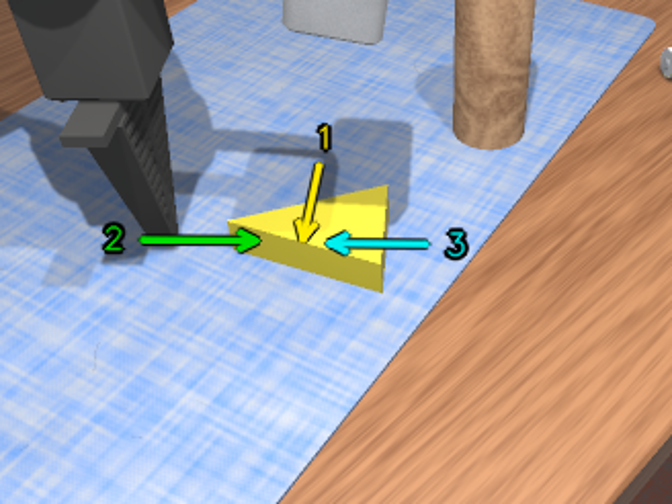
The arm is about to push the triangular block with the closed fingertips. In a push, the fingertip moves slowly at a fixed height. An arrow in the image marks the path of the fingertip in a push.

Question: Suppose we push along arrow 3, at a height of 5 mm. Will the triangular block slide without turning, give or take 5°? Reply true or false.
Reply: true
